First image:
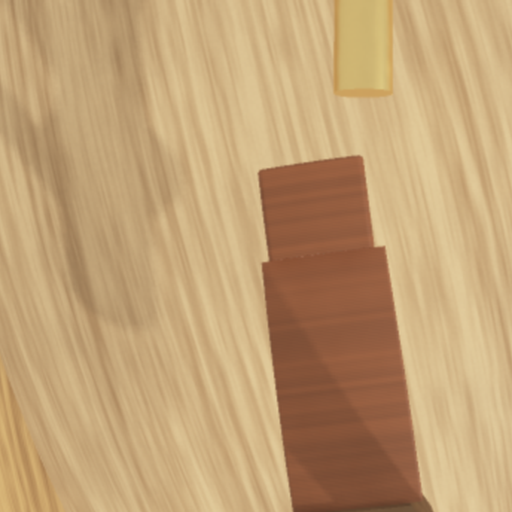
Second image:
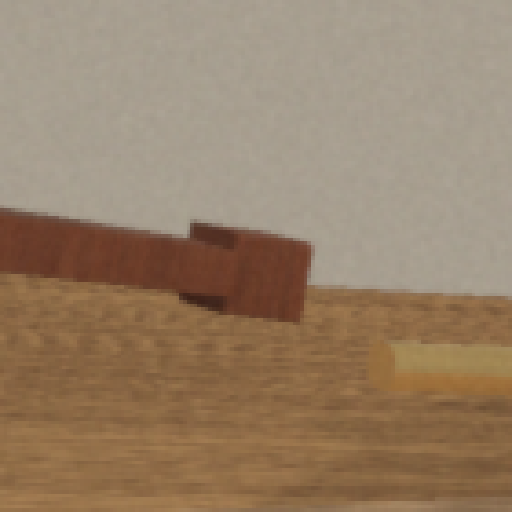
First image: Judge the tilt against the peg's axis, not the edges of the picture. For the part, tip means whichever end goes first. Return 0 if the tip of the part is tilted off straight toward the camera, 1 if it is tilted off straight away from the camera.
1
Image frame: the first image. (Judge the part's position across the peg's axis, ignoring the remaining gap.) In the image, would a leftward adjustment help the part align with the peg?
No
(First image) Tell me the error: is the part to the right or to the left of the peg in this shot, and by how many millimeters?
To the left, 6.8 millimeters
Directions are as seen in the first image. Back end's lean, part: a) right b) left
a
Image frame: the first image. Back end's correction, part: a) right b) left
b
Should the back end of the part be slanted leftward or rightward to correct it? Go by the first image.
It should be slanted leftward.
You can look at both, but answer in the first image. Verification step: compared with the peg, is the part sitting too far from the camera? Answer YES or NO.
NO
